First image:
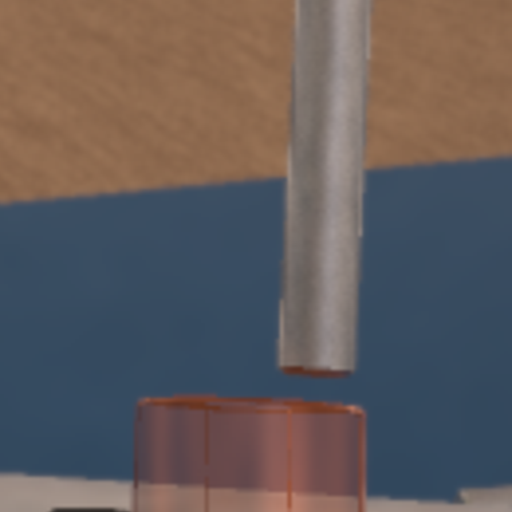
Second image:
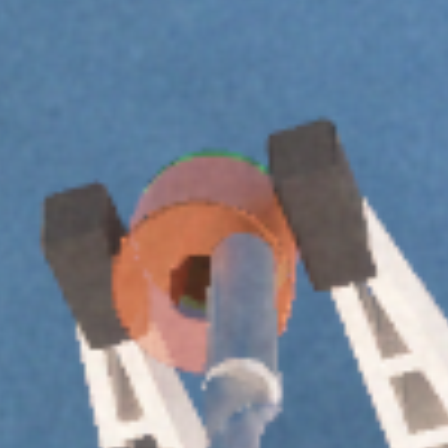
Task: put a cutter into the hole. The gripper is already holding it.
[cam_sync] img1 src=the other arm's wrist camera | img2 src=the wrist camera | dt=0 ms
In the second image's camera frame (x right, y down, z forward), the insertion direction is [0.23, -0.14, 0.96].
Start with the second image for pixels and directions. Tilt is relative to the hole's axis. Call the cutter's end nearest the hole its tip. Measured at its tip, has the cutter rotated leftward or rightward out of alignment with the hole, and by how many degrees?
Leftward, 3.5°
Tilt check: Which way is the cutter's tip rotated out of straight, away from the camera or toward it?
The tip is rotated 2.2° toward the camera.
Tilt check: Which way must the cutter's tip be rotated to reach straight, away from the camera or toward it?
The tip must be rotated 2.2° away from the camera.
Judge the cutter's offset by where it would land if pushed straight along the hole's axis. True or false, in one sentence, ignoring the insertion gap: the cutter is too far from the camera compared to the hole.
False, it is not too far from the camera.
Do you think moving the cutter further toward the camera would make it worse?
Yes
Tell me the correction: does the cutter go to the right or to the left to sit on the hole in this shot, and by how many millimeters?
To the left, 3.3 millimeters
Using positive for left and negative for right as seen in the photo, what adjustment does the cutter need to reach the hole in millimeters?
+3.3 mm
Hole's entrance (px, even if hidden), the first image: (249, 405)
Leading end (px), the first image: (315, 376)
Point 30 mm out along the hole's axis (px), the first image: (256, 29)
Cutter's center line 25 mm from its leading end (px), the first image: (330, 61)
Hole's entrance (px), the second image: (200, 288)
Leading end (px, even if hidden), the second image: (242, 261)
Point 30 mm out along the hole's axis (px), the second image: (173, 389)
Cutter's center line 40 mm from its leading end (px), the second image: (241, 427)
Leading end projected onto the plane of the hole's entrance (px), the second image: (244, 254)
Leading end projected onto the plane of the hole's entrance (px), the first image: (315, 409)
